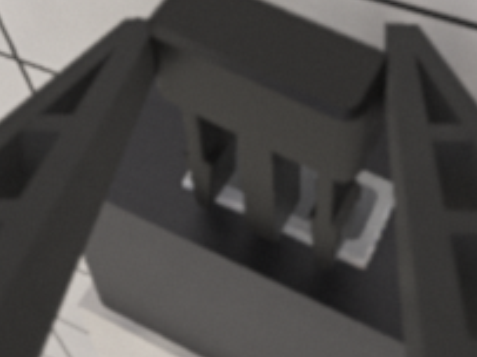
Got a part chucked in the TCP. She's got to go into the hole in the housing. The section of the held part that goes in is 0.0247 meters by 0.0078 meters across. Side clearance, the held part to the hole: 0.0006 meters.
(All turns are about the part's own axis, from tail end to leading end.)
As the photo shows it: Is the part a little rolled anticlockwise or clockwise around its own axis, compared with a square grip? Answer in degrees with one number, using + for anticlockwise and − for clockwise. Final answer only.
-25.6
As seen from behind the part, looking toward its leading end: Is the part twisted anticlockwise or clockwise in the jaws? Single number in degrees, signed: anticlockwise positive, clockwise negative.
-25.6
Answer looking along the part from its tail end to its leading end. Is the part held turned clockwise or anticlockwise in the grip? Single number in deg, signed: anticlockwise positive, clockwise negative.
-25.6
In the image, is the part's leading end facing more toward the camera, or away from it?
away
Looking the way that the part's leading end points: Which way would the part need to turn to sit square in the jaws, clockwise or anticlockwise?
anticlockwise
